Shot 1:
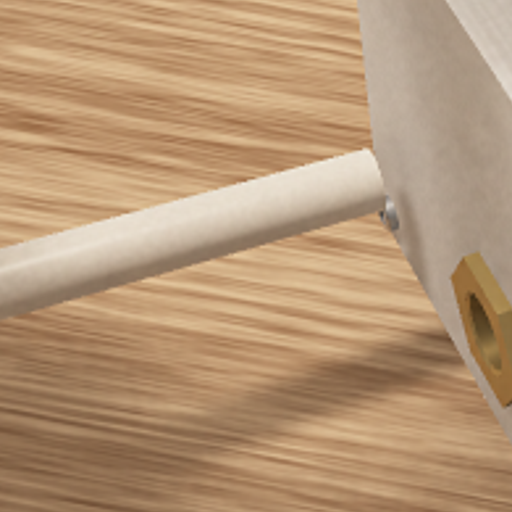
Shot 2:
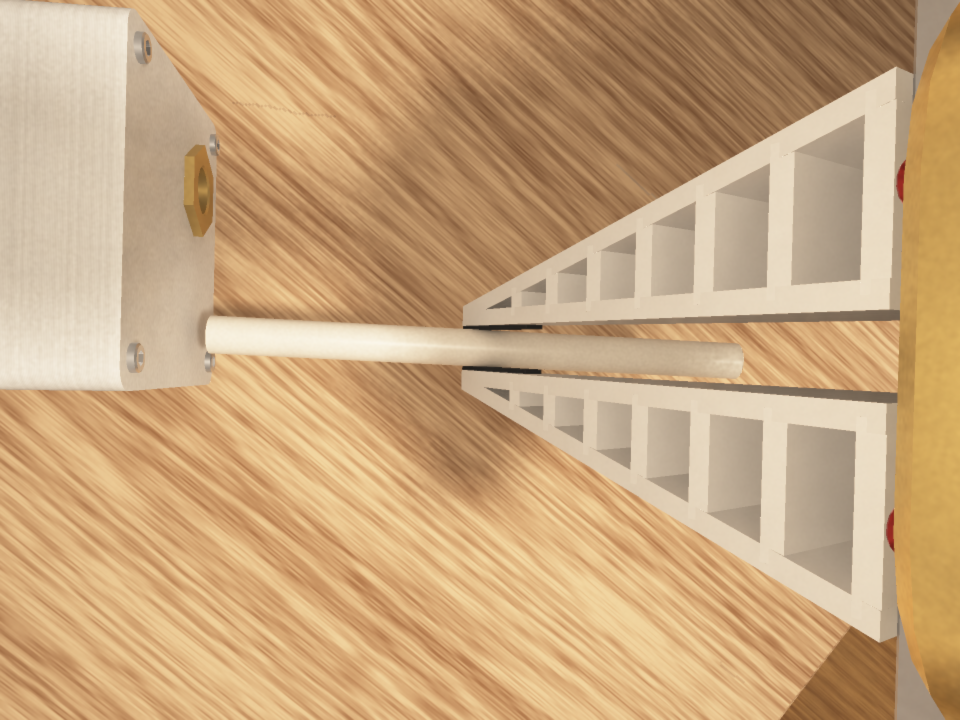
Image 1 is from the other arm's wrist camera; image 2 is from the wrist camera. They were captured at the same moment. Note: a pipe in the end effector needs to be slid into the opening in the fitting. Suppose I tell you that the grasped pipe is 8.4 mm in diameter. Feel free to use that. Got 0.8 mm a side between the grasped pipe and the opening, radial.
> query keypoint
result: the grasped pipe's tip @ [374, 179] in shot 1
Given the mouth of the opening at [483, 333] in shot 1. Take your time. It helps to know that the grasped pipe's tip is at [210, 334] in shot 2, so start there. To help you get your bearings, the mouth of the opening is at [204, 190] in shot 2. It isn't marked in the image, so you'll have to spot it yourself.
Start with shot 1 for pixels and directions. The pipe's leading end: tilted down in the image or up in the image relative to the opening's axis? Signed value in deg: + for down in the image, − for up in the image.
3

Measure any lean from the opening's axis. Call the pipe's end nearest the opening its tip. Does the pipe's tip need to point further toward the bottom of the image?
No

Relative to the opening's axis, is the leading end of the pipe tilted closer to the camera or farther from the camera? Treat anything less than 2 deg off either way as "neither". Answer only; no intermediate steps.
neither

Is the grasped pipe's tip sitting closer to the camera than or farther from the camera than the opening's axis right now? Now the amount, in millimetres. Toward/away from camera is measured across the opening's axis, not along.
Farther, 22 mm

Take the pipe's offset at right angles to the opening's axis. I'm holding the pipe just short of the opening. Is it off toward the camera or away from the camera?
It's off away from the camera.

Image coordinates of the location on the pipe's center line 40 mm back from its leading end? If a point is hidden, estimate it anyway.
[57, 268]

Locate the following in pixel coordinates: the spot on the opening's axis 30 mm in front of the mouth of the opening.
[240, 426]

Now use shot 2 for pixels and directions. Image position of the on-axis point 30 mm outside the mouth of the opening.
[342, 197]

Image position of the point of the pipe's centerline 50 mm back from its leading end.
[436, 345]

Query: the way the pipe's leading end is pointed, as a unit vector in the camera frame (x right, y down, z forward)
[-1.00, -0.05, -0.08]

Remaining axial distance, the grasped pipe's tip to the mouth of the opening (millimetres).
2 mm

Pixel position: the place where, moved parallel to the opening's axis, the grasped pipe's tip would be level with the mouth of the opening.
[202, 334]

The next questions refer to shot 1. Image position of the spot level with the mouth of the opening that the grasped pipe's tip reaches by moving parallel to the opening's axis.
[387, 175]
